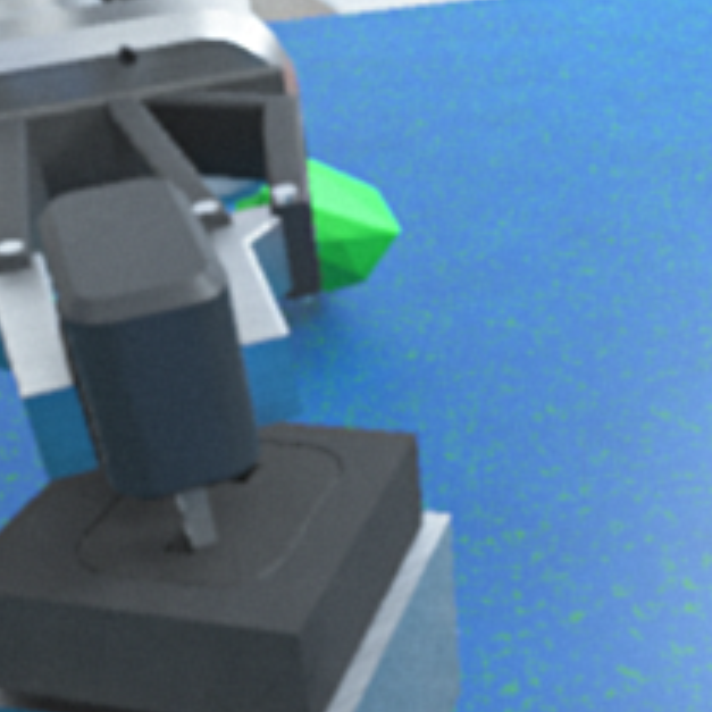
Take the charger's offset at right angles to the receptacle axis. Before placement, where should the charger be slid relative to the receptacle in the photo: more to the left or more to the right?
It should be slid more to the right.

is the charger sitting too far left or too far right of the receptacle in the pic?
too far left

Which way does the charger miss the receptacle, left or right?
left

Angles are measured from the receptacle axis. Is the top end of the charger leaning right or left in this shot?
Left.

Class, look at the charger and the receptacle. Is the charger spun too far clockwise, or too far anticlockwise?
anticlockwise

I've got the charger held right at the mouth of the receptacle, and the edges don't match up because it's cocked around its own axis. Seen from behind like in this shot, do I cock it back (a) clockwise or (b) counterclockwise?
a

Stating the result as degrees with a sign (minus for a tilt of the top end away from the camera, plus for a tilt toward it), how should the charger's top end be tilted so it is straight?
-4°

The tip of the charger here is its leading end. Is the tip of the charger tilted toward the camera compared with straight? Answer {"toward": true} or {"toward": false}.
{"toward": false}

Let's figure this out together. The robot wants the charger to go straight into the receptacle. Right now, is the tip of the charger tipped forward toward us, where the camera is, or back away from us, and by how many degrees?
Back away from us, 4 degrees.
